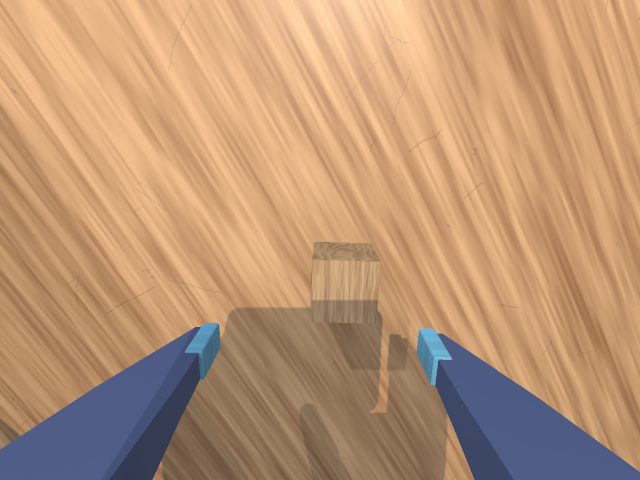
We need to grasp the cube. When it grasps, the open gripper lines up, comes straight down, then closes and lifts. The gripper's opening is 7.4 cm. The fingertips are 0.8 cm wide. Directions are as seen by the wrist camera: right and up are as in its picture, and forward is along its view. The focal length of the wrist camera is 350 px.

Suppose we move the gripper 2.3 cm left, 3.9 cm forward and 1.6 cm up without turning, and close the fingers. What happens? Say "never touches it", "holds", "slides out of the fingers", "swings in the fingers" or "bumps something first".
bumps something first

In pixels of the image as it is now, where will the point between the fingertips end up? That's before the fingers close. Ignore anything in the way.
[270, 282]

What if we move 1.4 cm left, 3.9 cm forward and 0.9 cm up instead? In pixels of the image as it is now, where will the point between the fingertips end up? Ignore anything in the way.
[291, 297]

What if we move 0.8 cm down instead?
[318, 359]

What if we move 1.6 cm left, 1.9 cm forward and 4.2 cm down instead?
[282, 423]

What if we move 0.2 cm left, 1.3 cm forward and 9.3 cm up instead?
[312, 104]

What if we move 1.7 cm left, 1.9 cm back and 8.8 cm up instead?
[267, 80]

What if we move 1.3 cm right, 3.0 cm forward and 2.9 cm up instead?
[348, 256]

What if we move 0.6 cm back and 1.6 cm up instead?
[318, 299]
